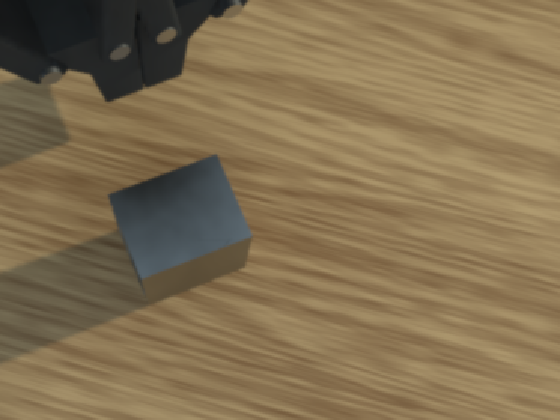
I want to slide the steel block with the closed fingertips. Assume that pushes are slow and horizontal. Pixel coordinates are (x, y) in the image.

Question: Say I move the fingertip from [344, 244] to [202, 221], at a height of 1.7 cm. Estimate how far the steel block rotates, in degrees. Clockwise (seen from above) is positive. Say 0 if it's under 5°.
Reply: 0
